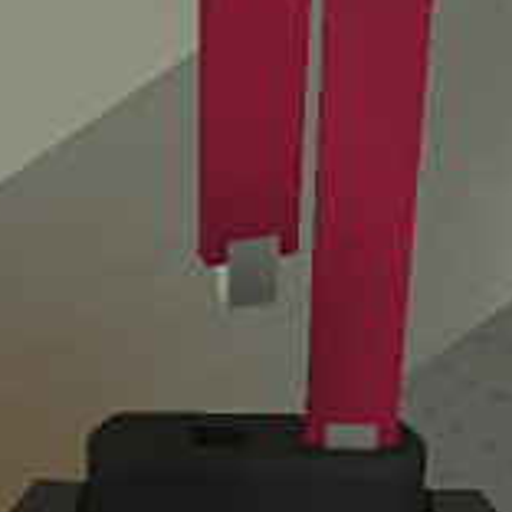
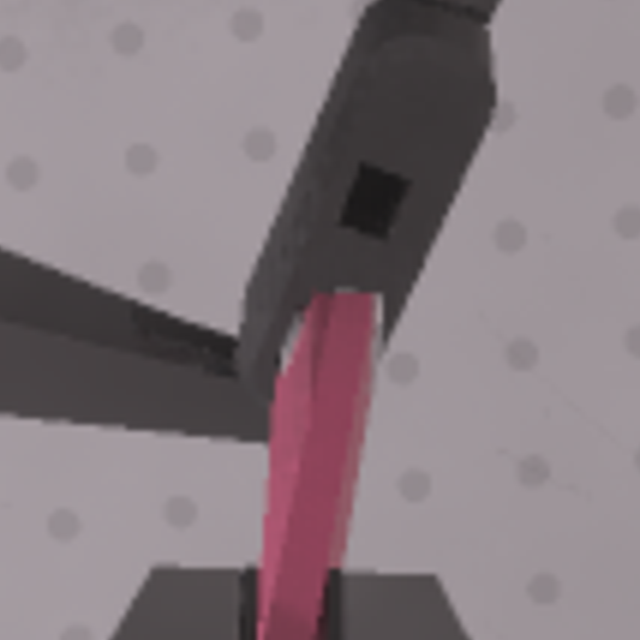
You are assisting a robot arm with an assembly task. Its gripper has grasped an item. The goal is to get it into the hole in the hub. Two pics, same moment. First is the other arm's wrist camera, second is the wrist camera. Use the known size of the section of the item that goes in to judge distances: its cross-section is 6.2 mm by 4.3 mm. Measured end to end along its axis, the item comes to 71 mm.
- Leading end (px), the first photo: x=246, y=298
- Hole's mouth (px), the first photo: x=218, y=435
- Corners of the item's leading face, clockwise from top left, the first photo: x=216, y=293, x=264, y=286, x=276, y=302, x=227, y=310
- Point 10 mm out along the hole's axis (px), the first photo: x=218, y=367
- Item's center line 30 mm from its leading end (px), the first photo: x=253, y=57
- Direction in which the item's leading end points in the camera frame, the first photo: [0.04, 0.81, 0.58]
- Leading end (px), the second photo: x=358, y=320
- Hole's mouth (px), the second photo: x=373, y=203
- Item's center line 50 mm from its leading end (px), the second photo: x=304, y=607
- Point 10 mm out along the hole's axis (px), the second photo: x=373, y=246
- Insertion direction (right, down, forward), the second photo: [0.13, -0.53, 0.84]
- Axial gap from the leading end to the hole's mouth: 19.6 mm
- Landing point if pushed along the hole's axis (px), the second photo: x=360, y=231
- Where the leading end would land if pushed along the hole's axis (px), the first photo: x=244, y=436
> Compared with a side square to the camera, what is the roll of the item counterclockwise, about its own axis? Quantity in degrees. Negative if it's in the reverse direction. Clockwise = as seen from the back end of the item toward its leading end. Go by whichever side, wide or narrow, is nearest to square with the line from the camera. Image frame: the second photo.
7
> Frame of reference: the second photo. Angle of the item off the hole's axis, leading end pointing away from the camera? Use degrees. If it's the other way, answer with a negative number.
1
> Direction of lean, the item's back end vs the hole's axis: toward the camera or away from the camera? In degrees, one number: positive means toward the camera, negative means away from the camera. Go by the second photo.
1
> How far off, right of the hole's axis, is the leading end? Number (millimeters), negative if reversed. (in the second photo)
-1.3
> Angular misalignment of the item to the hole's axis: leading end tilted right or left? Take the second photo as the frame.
Right
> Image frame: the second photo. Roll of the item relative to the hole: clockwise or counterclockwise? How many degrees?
Counterclockwise, 20°
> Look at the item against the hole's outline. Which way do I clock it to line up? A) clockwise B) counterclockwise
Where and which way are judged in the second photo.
A
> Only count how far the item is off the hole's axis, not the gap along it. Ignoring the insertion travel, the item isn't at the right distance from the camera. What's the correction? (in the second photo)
Bring it closer to the camera.
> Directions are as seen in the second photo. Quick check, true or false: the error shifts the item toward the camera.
False
